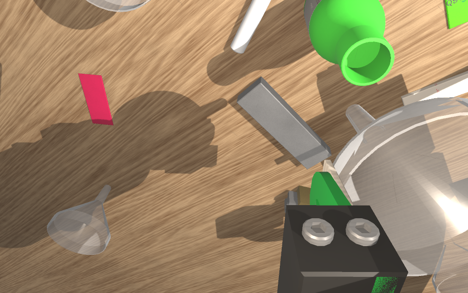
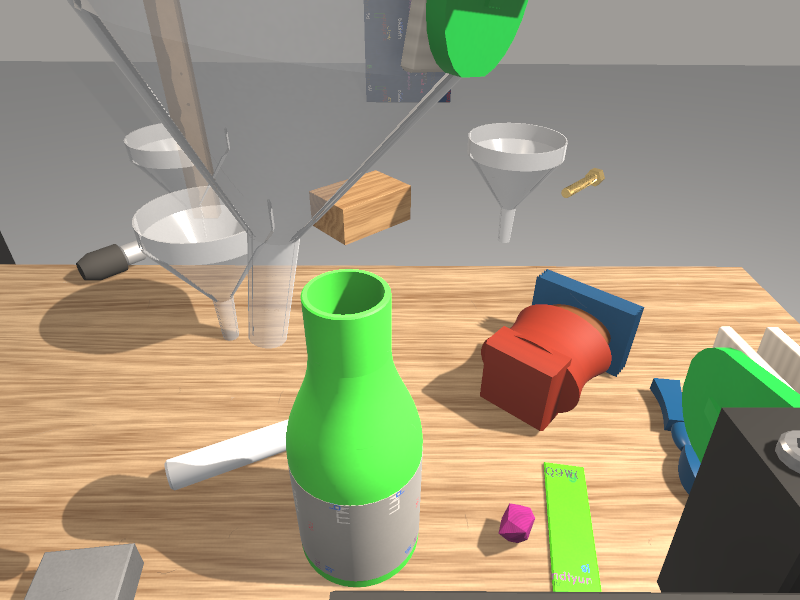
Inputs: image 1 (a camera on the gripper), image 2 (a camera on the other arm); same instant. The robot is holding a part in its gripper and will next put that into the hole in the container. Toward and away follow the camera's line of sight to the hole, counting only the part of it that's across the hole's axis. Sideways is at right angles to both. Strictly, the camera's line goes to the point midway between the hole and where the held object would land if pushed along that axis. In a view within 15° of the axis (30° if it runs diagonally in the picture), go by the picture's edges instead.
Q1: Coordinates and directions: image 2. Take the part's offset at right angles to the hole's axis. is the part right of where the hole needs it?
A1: no
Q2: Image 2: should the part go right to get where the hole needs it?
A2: yes
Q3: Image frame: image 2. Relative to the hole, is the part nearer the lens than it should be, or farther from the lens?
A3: Nearer
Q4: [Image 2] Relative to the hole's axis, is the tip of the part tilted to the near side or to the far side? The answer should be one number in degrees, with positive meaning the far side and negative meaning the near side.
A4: -1
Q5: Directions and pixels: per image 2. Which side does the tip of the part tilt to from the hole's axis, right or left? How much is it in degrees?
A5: Left, 10°
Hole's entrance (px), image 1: (367, 63)
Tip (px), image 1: (353, 111)
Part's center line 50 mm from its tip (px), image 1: (403, 168)
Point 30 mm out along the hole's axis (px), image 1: (387, 95)
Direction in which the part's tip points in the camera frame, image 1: [0.01, -0.49, 0.87]
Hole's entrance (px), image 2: (346, 291)
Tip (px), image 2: (267, 337)
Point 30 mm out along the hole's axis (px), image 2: (339, 174)
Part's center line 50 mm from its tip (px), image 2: (282, 94)
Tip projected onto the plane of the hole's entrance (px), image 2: (268, 340)
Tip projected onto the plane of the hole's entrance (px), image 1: (353, 110)
